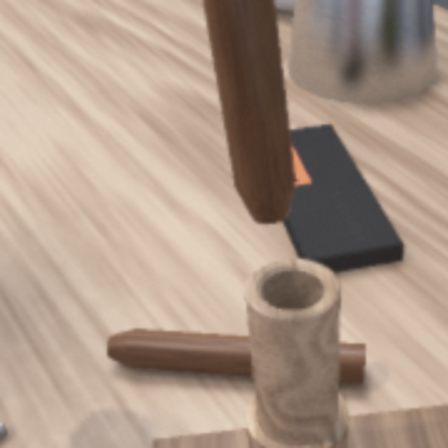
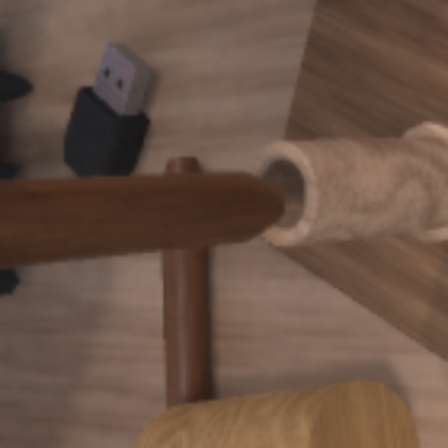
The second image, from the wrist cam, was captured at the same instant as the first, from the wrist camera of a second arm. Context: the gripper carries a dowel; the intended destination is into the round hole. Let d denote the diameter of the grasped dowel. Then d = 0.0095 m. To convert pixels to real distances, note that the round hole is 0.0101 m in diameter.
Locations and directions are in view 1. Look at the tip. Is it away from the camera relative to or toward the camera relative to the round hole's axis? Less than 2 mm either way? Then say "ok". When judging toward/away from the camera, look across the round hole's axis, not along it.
away
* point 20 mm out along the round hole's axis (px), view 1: (288, 175)
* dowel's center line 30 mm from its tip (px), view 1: (240, 13)

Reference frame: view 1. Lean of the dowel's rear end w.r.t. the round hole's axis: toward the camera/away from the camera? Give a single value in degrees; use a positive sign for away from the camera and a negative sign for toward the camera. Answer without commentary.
7

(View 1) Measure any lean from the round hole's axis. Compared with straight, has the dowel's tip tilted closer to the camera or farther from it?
Closer to the camera.
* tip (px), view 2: (269, 204)
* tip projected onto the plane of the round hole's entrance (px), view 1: (272, 258)
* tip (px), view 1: (270, 215)
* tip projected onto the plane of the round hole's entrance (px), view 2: (317, 200)
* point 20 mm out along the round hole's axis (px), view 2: (159, 203)

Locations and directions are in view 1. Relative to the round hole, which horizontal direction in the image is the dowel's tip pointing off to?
Right

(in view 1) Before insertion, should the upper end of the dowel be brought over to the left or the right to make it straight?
right
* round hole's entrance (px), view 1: (292, 286)
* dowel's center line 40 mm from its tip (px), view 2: (14, 223)
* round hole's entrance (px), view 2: (279, 194)
